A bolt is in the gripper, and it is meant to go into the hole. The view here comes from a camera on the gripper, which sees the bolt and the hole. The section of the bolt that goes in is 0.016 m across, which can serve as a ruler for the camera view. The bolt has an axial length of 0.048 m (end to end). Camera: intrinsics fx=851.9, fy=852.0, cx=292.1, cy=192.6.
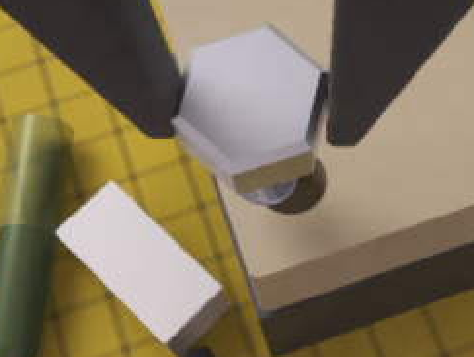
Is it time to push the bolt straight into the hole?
No. Tilt the bolt's top 6° away from the camera, pivoting on its lower end. Move the bolt 6.0 mm right and 2.3 mm away from the camera. Then guide it straight in.
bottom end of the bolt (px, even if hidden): (263, 172)
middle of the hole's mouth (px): (290, 180)
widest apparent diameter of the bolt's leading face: 64 px
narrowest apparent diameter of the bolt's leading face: 61 px
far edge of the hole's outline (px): (286, 147)
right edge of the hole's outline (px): (327, 175)
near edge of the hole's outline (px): (296, 214)
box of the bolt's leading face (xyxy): [232, 142, 296, 203]
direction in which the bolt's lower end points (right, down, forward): [0.02, 0.26, 0.97]
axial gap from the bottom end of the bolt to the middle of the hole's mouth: 12.4 mm
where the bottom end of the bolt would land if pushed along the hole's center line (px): (267, 192)
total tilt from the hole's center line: 6°
